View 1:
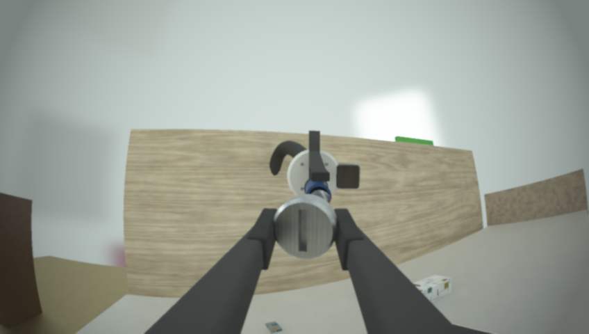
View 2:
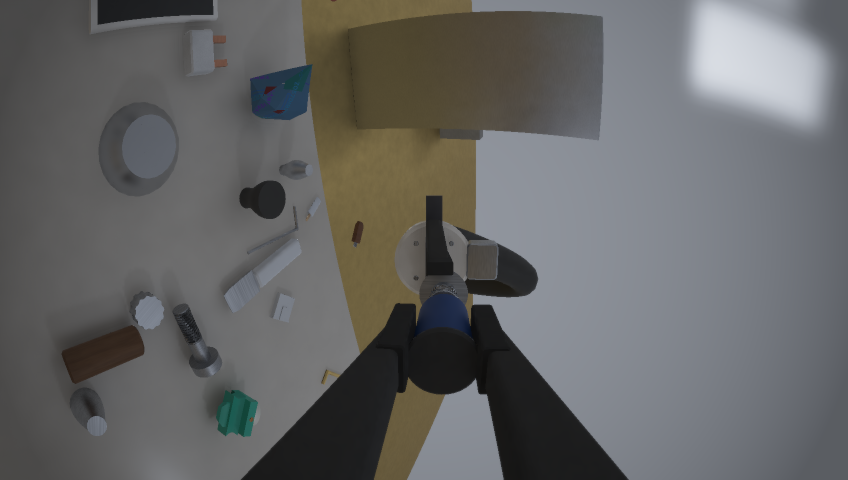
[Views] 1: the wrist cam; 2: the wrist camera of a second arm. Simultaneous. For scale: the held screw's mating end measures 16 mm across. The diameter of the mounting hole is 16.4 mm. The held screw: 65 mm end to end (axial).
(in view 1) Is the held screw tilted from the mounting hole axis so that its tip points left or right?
right
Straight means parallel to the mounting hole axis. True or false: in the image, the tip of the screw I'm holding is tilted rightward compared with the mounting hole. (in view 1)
True
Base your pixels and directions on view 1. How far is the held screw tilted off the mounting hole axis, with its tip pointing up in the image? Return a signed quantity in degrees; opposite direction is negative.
0.0
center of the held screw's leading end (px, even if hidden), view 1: x=319, y=200
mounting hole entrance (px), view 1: x=318, y=196
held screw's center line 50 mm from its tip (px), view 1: x=308, y=221
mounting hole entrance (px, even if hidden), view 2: x=443, y=317
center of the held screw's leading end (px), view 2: x=443, y=306
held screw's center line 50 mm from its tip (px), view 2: x=443, y=294
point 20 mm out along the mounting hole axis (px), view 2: x=443, y=302
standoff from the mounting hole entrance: 14 mm
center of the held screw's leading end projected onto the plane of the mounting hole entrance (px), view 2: x=443, y=317
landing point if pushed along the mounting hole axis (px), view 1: x=318, y=196
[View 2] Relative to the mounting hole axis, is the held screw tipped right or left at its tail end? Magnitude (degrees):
left, 0.1°
